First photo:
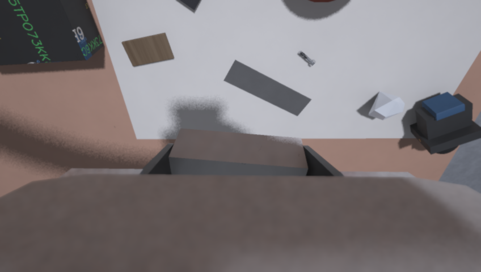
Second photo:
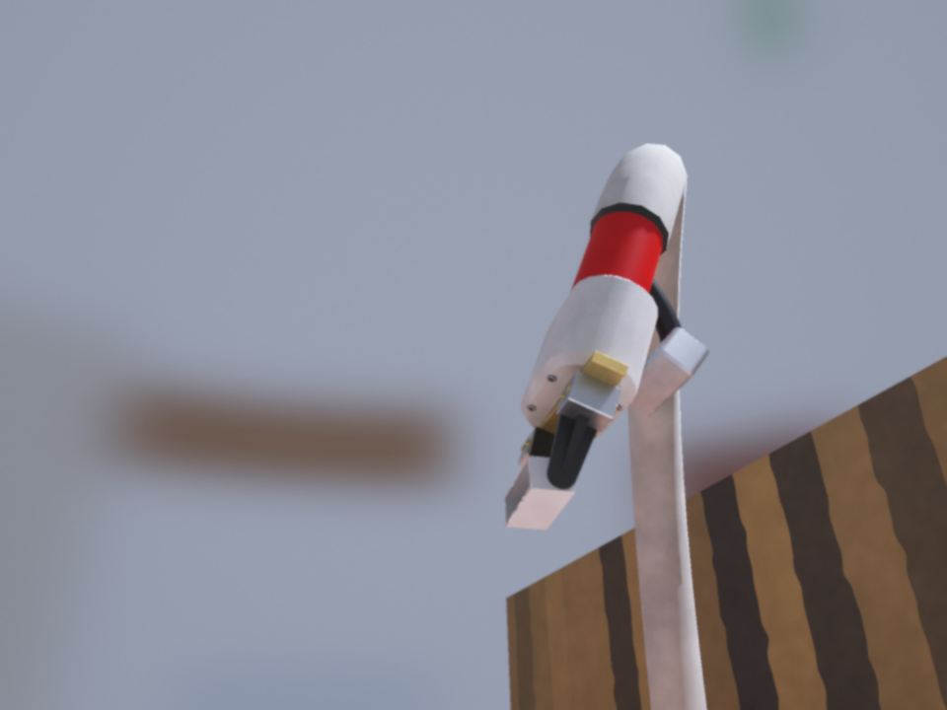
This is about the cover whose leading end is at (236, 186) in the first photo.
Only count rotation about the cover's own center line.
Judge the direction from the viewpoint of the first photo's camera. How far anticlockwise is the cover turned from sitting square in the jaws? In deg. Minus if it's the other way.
-4
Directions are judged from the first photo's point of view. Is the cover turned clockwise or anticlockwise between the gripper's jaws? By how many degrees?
Clockwise, 4 degrees
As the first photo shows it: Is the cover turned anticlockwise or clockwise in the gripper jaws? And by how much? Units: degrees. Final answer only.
Clockwise, 4 degrees
